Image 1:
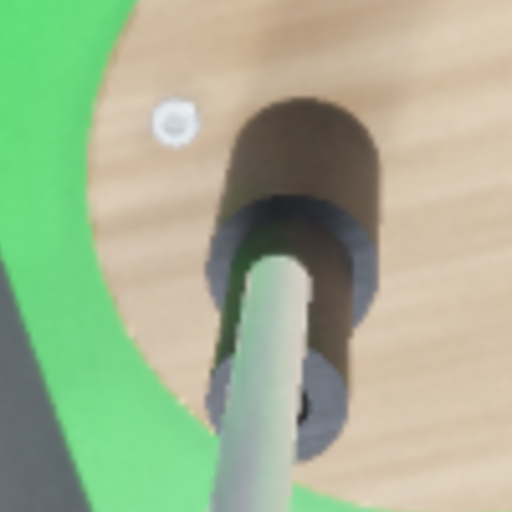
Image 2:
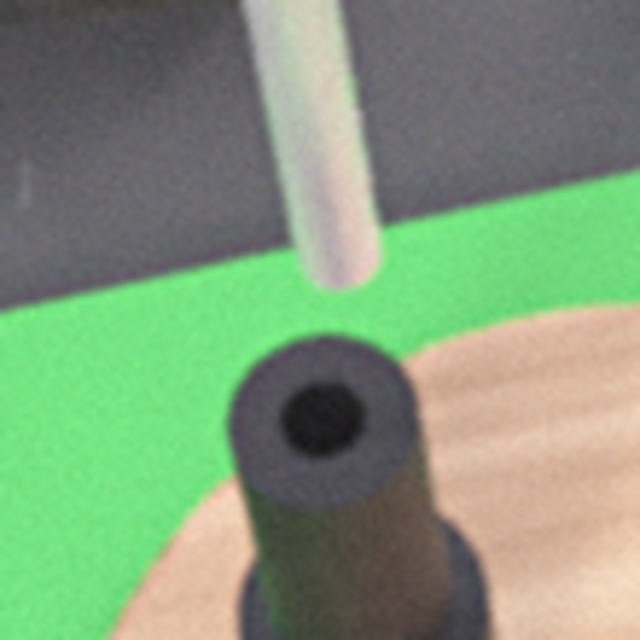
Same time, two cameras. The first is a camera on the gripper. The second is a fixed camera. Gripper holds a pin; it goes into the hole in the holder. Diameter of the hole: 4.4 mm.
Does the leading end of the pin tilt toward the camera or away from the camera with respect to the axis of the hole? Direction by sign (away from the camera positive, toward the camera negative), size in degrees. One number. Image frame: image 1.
0

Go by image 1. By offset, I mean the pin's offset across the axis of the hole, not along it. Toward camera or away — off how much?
9.3 mm toward the camera.

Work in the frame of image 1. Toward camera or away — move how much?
9.3 mm away from the camera.

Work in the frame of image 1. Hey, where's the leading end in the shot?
(278, 284)

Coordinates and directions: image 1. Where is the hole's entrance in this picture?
(277, 405)

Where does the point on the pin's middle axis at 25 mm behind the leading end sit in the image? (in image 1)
(253, 474)

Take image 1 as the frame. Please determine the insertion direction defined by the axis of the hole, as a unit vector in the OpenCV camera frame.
[0.00, -0.19, 0.98]

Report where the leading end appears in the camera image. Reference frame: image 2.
(339, 254)

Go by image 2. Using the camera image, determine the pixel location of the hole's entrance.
(323, 419)

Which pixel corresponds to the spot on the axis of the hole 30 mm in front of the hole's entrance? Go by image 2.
(256, 104)

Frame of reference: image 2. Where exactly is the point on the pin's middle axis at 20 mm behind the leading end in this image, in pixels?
(299, 45)

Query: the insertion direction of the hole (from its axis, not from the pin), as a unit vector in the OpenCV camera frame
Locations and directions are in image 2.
[0.03, 0.60, 0.80]

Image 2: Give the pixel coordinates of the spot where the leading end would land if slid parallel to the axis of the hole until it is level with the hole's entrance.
(340, 255)

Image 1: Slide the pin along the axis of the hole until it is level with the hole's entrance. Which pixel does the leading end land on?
(278, 283)

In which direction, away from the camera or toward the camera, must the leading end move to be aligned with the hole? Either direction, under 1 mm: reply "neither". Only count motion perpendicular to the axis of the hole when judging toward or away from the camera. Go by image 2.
Toward

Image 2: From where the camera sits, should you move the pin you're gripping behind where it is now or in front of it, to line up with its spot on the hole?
In front
